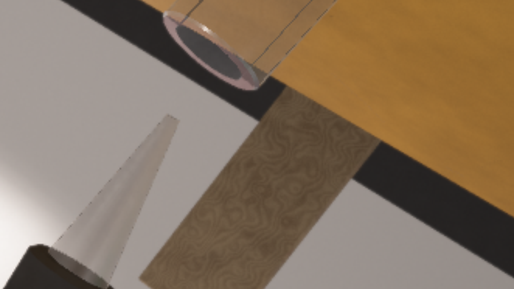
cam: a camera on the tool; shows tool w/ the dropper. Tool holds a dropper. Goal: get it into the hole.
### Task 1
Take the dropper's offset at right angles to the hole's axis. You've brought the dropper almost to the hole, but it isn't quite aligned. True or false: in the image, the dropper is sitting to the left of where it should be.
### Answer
False
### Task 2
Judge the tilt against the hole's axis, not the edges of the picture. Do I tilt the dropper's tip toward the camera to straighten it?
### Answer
No.
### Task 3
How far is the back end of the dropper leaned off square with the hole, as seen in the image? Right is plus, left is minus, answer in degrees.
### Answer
10°
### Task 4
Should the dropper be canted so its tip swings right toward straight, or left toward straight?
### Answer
Right
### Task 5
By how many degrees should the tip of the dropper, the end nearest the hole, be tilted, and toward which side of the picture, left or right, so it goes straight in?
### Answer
10° to the right
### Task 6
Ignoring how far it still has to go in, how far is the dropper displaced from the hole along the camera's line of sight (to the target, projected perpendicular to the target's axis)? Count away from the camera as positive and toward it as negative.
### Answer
+4.5 mm
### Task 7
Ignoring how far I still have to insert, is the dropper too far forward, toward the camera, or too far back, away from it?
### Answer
It's too far back.
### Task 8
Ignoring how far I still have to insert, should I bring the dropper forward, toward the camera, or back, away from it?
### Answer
I should bring it forward.
